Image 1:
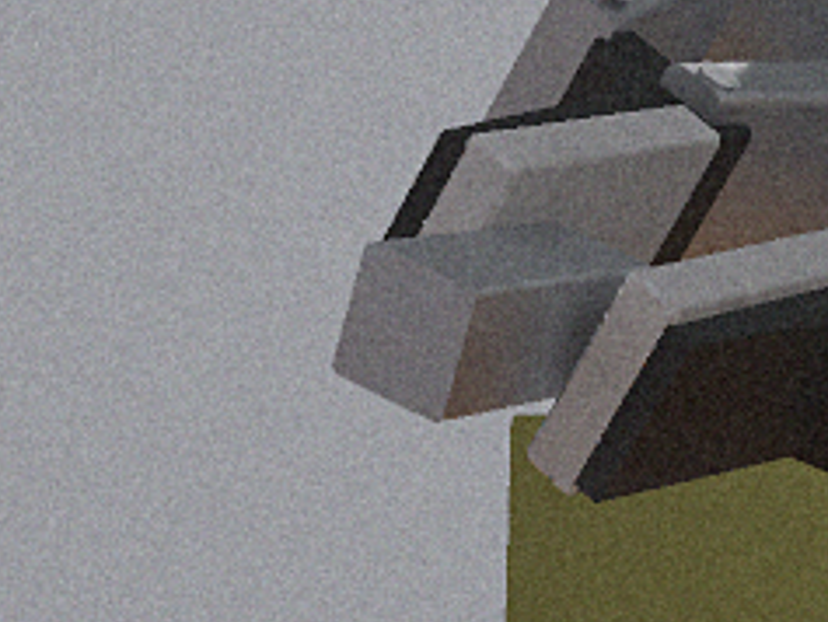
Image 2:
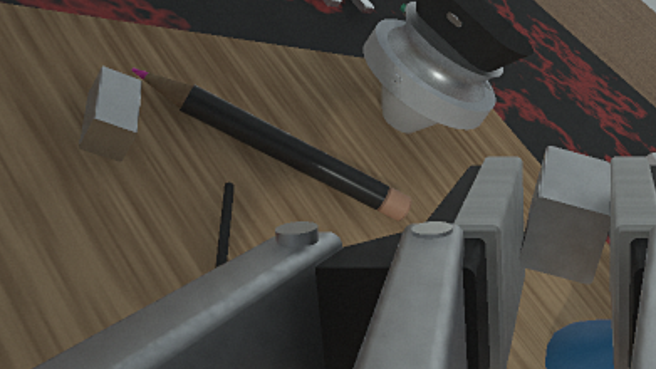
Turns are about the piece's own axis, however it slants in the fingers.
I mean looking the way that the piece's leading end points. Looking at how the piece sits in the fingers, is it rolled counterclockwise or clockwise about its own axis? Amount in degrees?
Clockwise, 16 degrees

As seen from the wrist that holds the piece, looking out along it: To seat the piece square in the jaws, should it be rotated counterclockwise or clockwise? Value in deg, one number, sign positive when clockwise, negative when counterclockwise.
-16

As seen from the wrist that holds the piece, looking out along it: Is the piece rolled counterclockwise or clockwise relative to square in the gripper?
Clockwise

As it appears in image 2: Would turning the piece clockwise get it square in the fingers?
No
